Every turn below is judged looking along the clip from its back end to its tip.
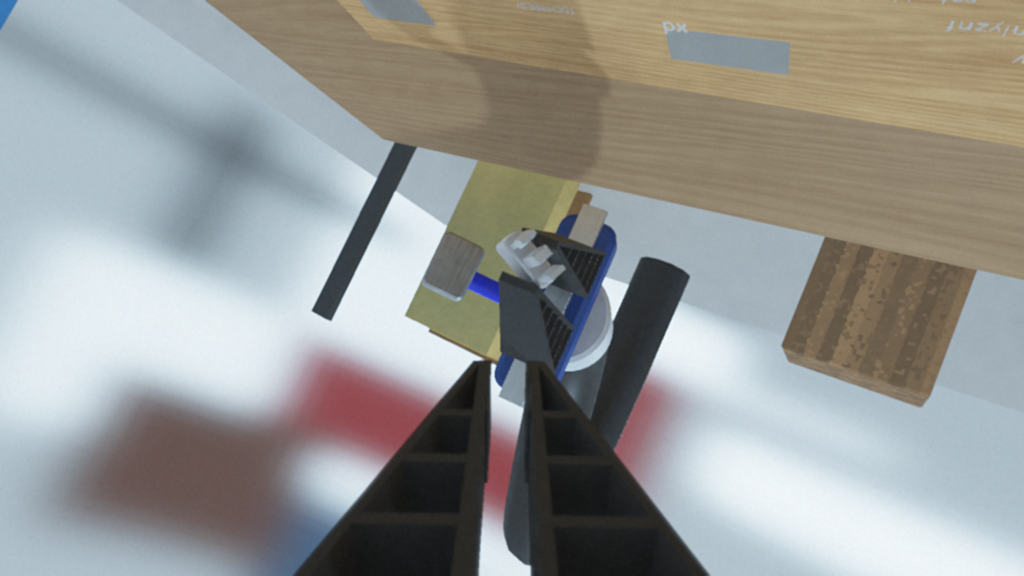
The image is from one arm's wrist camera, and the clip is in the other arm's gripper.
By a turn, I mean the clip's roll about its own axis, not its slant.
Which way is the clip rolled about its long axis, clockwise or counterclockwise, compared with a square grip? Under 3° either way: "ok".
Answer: counterclockwise
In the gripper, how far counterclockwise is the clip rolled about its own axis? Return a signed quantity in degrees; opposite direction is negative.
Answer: 24.5
